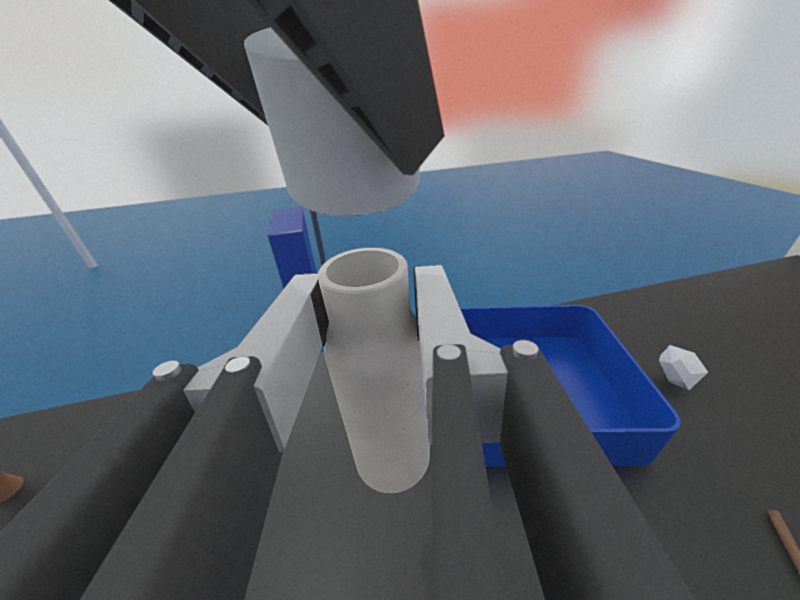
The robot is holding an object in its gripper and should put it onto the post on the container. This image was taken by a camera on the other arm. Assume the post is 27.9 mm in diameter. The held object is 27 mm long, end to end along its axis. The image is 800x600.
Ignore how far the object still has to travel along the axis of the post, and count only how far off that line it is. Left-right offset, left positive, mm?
-1.4 mm
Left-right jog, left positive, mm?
1.4 mm
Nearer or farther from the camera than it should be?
nearer
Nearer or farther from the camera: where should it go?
farther
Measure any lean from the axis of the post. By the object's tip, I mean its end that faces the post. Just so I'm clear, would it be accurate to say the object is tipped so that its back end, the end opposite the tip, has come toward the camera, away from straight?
Yes
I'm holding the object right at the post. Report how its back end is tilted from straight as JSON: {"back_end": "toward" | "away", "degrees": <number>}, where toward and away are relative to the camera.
{"back_end": "toward", "degrees": 14.9}
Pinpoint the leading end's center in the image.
(354, 178)
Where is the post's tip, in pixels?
(362, 266)
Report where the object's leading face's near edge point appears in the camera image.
(359, 216)
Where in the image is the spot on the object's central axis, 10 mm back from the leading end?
(348, 135)
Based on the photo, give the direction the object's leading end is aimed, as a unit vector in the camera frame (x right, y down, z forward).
[0.00, 0.65, 0.76]
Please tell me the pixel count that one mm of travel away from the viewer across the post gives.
1.5
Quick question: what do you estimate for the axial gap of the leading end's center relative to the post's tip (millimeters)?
28.5
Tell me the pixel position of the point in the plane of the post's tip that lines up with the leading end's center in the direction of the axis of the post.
(369, 278)
